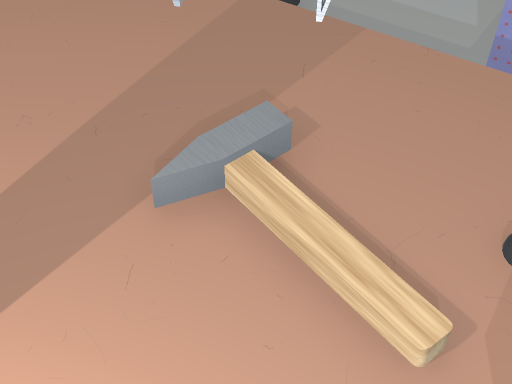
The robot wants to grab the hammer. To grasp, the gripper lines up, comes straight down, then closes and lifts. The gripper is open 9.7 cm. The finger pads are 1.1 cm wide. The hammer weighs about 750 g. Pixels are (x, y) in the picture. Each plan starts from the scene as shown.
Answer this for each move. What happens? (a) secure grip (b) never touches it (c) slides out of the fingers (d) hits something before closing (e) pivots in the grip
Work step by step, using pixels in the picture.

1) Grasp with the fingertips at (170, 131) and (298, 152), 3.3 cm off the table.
Way in: clear.
Between the pads: nothing. They close 0.2 cm short of it.
Answer: b

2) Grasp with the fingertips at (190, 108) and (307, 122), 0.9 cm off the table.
Way in: clear.
The fingers overlap it by 2.1 cm from their tips.
They meet a corner or a slope.
That's too steep for friction to hold.
Answer: c
